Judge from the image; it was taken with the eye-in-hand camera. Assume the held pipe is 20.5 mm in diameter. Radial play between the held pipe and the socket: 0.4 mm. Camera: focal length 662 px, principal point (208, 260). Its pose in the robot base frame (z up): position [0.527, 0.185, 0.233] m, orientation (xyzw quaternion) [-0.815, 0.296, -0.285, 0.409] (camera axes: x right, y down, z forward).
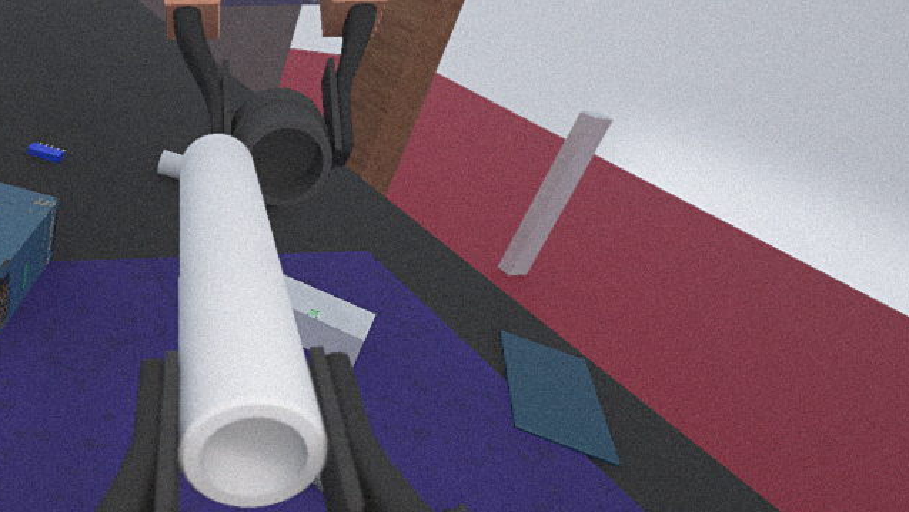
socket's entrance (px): (285, 164)
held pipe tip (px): (216, 169)
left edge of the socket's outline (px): (248, 171)
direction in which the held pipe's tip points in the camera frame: [-0.04, -0.49, 0.87]
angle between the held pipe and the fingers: 2°
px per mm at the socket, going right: 3.6
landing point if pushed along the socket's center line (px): (216, 167)
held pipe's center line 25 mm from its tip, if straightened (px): (219, 209)
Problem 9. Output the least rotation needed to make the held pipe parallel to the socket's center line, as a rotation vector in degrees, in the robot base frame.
[1, -1, -1]
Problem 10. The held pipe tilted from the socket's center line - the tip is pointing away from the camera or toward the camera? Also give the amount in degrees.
1° away
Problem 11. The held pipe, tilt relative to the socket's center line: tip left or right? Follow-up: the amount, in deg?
2° left
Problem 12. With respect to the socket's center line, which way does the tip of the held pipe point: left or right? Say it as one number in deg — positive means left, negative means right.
2
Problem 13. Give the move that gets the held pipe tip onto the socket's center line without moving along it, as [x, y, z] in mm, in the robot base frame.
[12.8, -13.5, 4.9]
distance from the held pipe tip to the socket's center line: 19.2 mm
